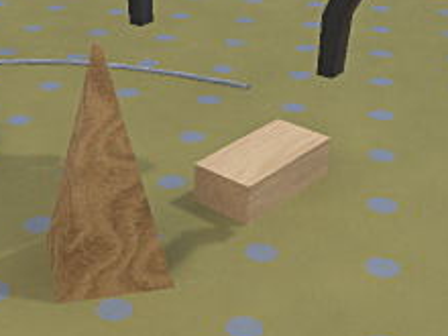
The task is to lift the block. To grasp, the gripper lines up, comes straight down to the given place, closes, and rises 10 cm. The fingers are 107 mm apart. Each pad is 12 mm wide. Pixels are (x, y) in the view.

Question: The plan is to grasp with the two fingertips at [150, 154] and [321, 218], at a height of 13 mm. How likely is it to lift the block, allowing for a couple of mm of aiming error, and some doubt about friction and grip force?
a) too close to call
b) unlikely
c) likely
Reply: c
